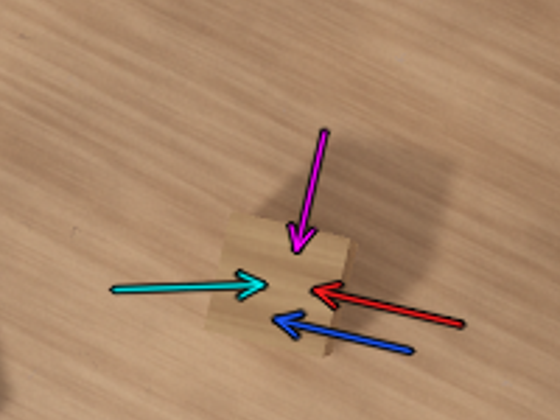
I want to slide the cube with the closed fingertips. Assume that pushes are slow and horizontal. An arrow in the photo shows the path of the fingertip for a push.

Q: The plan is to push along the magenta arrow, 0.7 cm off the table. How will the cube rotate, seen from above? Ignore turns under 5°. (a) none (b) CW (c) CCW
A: a
